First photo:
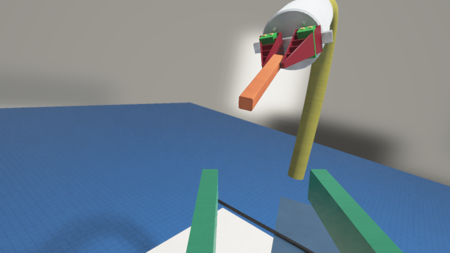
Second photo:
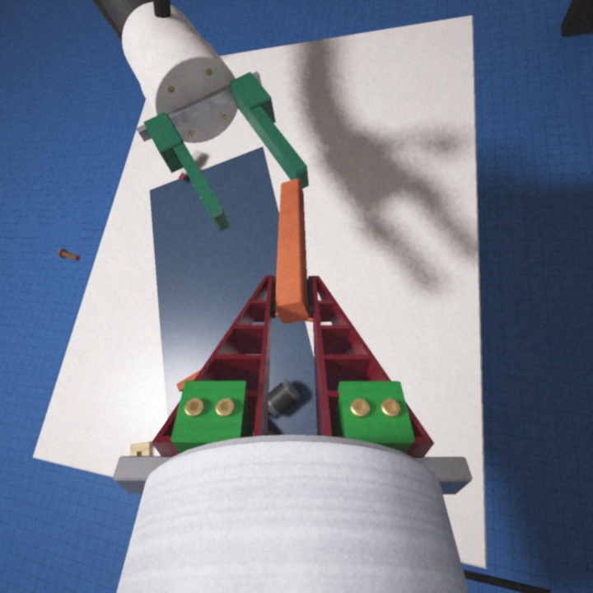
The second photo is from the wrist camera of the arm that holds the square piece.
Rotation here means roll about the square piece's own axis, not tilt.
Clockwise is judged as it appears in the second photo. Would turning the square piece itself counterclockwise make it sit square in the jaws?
no
